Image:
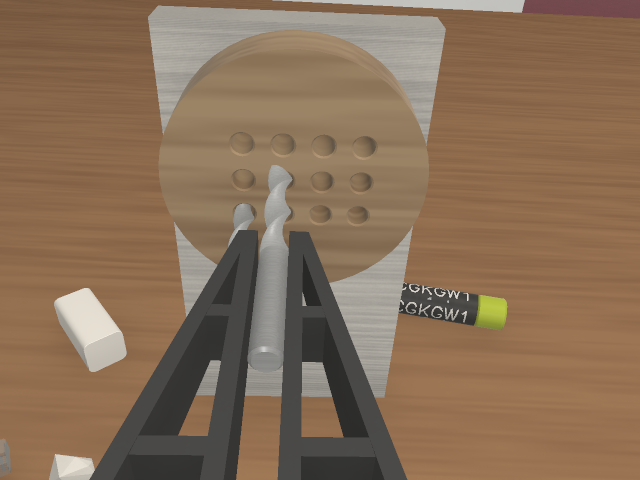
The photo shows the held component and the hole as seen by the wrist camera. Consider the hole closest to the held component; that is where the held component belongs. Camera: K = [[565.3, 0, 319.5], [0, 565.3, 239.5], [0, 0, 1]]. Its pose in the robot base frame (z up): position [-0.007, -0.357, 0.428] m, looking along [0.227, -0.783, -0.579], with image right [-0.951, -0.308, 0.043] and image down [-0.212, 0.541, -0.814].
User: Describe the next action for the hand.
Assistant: It's lined up and straight, so guide it straight in.
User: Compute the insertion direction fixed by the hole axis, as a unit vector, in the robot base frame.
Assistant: [0.33, -0.95, 0.00]
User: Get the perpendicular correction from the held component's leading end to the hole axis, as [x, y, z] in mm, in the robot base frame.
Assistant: [0.0, 0.0, -0.1]
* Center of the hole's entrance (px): (283, 145)
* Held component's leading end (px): (280, 172)
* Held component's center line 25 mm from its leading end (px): (276, 225)
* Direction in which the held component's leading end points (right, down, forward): [-0.02, -0.58, 0.82]
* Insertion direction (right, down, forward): [-0.02, -0.58, 0.81]
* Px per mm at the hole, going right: 3.5
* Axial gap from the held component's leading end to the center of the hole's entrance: 16 mm
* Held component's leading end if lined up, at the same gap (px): (280, 172)
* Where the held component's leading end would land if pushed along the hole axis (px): (283, 145)
